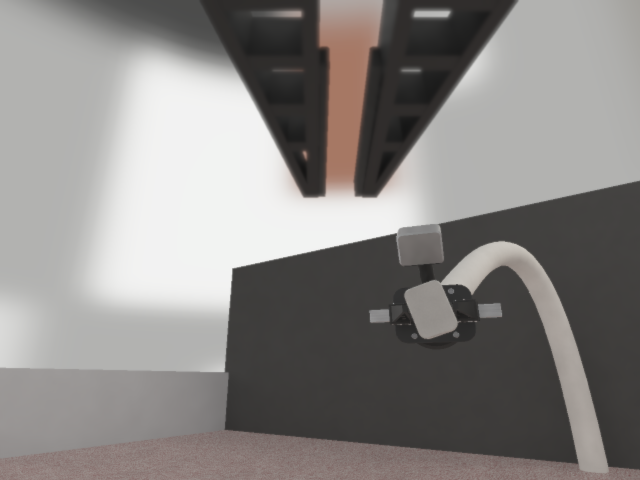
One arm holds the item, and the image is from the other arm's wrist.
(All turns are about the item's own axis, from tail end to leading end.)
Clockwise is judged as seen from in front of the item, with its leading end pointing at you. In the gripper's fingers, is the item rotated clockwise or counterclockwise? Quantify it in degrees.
16.7° counterclockwise
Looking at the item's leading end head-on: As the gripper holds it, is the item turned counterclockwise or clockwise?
counterclockwise
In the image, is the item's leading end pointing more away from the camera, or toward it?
toward
